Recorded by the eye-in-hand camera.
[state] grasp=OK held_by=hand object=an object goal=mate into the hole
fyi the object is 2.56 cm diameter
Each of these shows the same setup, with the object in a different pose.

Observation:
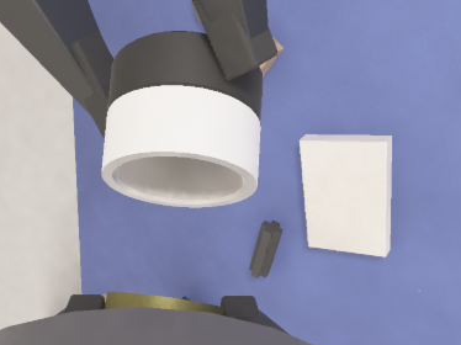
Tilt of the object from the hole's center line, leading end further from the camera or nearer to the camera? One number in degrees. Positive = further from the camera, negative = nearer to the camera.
-4

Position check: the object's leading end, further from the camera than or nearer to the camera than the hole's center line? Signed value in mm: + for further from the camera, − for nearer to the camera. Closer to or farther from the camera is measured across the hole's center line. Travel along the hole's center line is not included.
7.5

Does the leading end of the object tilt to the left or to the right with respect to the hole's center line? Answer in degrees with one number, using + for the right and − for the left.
4

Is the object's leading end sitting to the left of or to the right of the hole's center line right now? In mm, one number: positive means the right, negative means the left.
-1.0
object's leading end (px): (166, 300)
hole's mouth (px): (179, 183)
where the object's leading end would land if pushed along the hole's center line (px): (174, 194)
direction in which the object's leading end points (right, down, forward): [0.13, -0.99, 0.07]

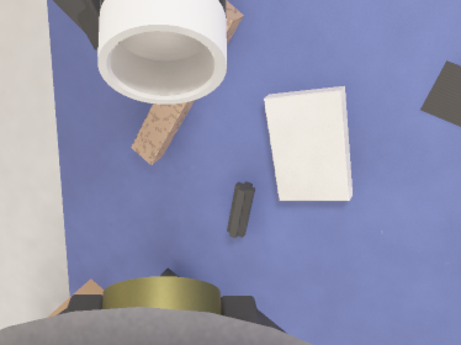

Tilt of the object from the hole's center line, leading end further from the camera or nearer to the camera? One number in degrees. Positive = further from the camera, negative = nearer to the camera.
6

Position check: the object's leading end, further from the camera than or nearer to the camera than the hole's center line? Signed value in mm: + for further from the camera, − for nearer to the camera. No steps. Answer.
-6.7

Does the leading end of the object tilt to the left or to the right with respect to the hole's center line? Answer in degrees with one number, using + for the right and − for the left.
-1

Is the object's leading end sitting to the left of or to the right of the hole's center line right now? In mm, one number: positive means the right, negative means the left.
0.5
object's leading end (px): (162, 295)
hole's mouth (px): (162, 69)
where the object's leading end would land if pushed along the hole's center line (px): (165, 52)
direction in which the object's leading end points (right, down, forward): [-0.03, -0.96, 0.28]

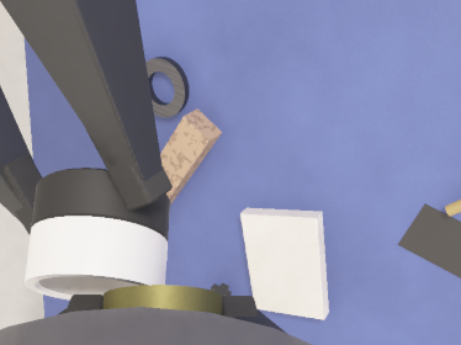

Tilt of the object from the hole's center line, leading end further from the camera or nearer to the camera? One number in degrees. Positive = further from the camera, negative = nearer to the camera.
0

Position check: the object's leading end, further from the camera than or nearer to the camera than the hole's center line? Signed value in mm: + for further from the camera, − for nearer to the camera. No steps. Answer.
-11.2

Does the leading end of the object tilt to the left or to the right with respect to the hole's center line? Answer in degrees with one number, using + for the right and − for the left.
-3

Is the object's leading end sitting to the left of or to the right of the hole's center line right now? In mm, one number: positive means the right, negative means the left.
15.1
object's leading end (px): (162, 297)
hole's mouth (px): (96, 291)
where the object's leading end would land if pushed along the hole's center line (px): (163, 285)
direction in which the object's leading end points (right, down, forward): [0.00, -0.98, 0.19]

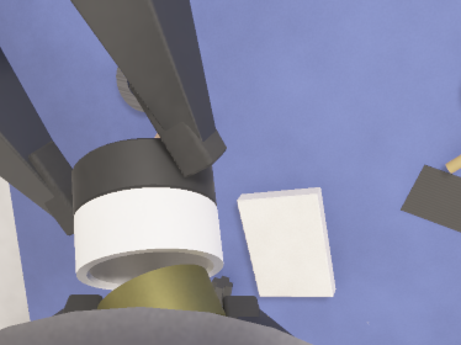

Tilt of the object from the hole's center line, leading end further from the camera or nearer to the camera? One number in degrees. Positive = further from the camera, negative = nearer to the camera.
7

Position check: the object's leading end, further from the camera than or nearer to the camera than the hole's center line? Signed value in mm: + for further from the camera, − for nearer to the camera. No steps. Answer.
-0.2

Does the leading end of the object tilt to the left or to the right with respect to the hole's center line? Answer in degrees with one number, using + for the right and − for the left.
-16

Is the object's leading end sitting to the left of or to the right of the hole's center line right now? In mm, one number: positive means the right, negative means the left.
0.1
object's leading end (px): (153, 294)
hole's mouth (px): (150, 272)
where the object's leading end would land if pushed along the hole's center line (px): (151, 272)
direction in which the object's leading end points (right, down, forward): [-0.36, -0.88, 0.32]

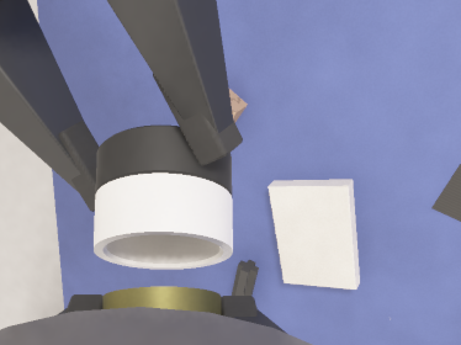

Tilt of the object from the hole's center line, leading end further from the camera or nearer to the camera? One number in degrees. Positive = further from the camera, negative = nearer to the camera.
-1

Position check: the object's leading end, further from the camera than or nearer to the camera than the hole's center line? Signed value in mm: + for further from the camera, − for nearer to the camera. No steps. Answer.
-6.2

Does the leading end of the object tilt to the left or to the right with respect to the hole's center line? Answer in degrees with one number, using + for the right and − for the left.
-1

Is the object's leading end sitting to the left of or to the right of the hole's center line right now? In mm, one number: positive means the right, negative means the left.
-0.2
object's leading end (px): (162, 297)
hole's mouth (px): (163, 252)
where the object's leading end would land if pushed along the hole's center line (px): (162, 245)
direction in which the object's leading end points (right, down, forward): [-0.02, -0.99, 0.17]

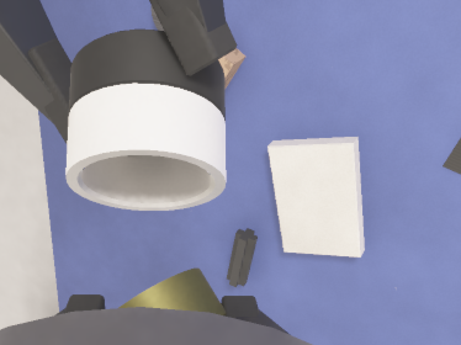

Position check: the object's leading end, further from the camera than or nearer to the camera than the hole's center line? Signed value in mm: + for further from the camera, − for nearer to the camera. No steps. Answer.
10.4

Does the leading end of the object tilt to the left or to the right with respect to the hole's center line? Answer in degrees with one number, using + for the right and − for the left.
-31

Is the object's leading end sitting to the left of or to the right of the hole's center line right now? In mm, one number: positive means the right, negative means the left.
1.0
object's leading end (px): (149, 299)
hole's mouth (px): (146, 184)
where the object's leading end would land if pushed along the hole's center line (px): (151, 202)
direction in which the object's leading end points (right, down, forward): [-0.51, -0.85, 0.11]

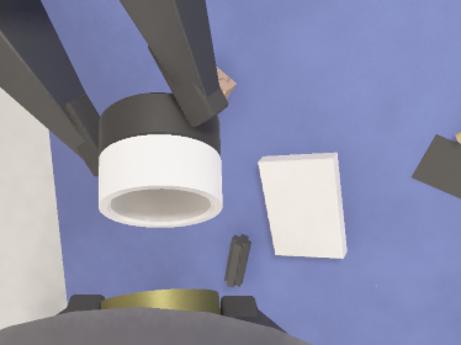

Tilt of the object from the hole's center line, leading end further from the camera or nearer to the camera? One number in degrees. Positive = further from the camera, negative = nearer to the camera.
-2

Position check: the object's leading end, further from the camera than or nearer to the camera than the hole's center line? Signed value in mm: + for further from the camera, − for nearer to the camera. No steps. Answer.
-19.1

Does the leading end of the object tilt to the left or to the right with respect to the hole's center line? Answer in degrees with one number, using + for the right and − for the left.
-4

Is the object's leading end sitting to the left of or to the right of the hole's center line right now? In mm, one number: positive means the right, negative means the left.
-0.4
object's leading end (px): (160, 298)
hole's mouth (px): (160, 208)
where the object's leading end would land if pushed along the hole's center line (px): (158, 180)
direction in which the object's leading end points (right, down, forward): [-0.09, -0.99, 0.13]

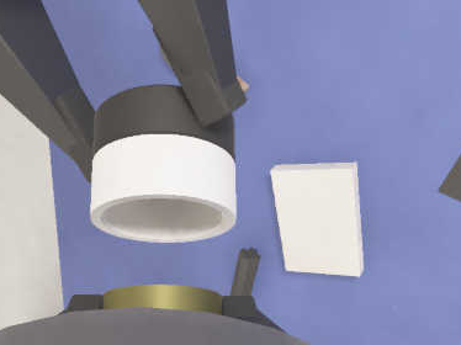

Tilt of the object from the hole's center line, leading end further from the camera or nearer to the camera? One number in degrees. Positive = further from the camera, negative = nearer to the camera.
0

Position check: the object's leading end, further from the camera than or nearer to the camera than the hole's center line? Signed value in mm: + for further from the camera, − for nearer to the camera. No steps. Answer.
0.0

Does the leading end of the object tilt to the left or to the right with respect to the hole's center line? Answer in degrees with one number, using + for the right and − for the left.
0

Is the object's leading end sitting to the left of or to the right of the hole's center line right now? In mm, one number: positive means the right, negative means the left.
0.0
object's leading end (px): (162, 297)
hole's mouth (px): (163, 221)
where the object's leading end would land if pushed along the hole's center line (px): (163, 221)
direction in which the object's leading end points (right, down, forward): [0.00, -0.98, 0.19]
